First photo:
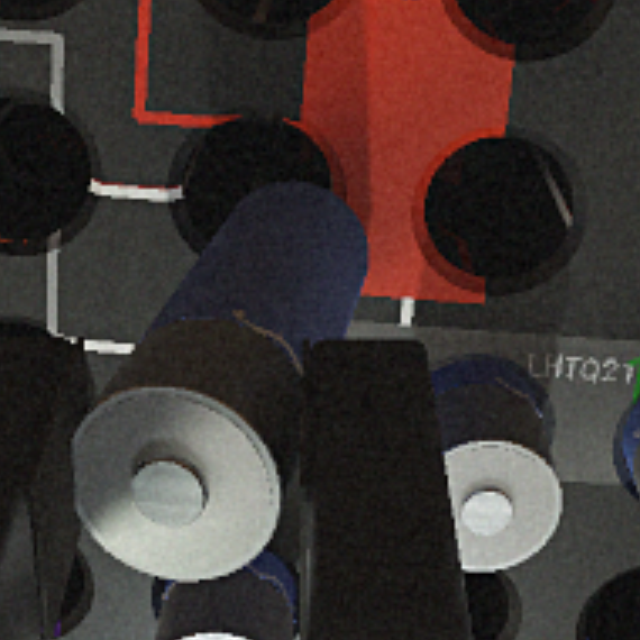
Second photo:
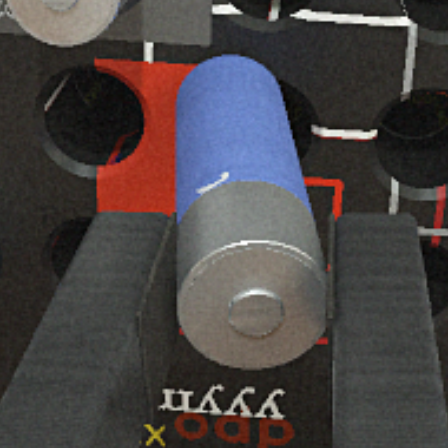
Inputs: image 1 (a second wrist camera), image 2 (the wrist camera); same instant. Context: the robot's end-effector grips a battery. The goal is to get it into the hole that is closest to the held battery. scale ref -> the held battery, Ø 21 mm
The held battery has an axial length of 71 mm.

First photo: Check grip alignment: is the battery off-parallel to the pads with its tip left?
No
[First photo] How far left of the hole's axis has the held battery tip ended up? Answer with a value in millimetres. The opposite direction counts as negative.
-6.5
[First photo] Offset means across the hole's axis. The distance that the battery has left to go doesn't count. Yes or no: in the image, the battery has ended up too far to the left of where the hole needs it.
No
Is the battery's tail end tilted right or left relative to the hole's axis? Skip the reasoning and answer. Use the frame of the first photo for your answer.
Left
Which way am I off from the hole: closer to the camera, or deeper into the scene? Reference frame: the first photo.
Deeper into the scene.
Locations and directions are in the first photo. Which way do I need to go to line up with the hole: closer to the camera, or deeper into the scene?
Closer to the camera.
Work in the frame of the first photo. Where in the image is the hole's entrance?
[256, 192]
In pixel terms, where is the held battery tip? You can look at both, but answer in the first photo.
[295, 252]
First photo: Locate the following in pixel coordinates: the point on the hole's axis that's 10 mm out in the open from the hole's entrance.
[252, 215]
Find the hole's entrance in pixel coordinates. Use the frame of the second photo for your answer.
[259, 134]
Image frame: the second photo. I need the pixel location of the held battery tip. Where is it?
[229, 104]
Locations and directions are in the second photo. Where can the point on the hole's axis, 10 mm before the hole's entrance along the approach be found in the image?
[256, 155]
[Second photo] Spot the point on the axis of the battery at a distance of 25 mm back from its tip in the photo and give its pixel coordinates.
[236, 160]
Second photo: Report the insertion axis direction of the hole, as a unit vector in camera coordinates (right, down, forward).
[-0.02, -0.36, 0.93]
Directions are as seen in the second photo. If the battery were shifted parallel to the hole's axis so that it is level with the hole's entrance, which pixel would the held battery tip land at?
[230, 99]
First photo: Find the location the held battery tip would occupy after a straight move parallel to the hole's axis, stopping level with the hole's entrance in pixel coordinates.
[295, 245]
